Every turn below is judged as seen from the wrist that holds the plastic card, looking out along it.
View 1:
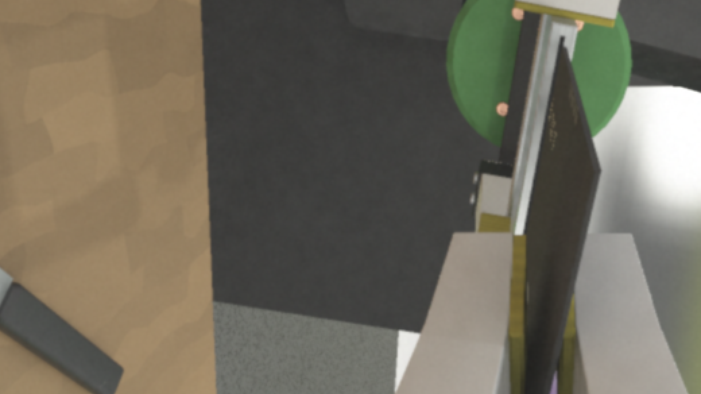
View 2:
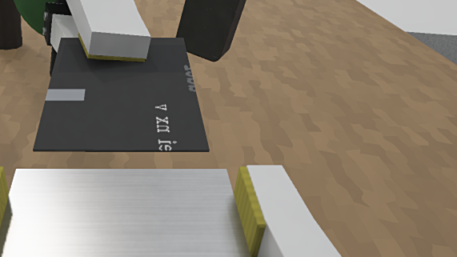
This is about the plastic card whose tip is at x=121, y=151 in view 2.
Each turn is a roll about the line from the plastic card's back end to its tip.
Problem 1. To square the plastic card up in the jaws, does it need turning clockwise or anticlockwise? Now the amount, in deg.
10° anticlockwise
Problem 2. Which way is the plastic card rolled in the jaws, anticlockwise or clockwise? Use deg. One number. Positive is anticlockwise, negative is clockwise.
-10
